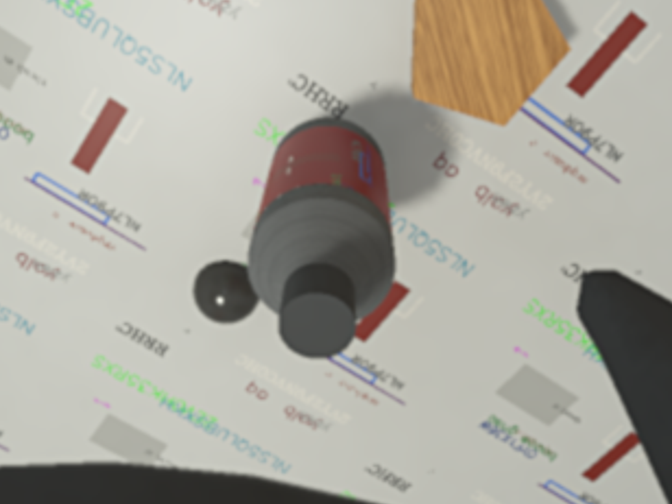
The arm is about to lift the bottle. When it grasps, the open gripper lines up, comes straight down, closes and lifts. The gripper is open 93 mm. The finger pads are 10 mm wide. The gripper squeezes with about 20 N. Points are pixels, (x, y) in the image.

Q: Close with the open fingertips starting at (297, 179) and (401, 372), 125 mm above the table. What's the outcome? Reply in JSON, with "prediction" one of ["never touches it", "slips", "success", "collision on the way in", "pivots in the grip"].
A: {"prediction": "slips"}
